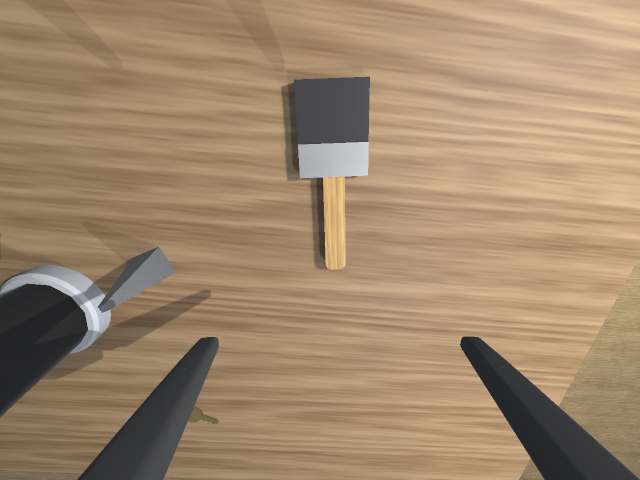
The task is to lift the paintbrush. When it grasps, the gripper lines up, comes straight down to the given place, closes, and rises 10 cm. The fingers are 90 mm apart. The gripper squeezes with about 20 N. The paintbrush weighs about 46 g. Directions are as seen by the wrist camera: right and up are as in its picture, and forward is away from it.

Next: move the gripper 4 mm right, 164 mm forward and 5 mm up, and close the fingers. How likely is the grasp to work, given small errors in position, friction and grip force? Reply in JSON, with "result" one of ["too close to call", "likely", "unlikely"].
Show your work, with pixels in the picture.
Open fingertips: [284, 275] and [380, 275]
Their height above the table: 9 mm
Way in: clear.
Between the pads: nothing. They close 4 mm to the side of it.
Answer: {"result": "unlikely"}

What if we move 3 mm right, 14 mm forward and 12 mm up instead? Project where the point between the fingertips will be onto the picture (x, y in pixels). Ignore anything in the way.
[346, 301]

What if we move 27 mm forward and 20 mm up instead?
[336, 279]

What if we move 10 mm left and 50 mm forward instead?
[315, 309]

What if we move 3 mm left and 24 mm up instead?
[333, 277]

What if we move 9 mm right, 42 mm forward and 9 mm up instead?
[352, 295]

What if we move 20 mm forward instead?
[337, 326]

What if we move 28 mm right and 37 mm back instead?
[466, 395]

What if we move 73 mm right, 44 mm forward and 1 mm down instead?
[473, 313]
